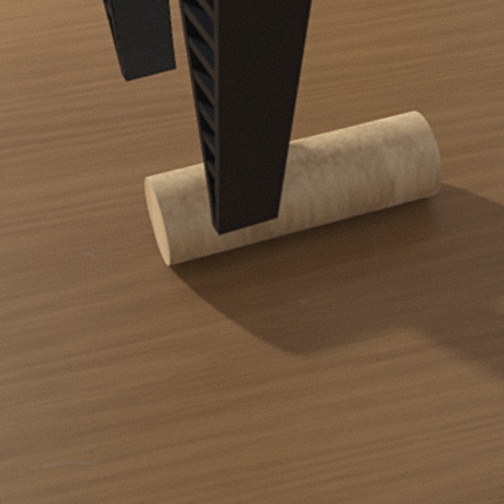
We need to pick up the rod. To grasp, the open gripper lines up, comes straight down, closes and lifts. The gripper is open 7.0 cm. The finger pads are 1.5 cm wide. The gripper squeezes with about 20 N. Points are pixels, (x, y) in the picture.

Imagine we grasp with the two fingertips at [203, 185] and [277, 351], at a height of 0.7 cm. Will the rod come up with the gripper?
Yes
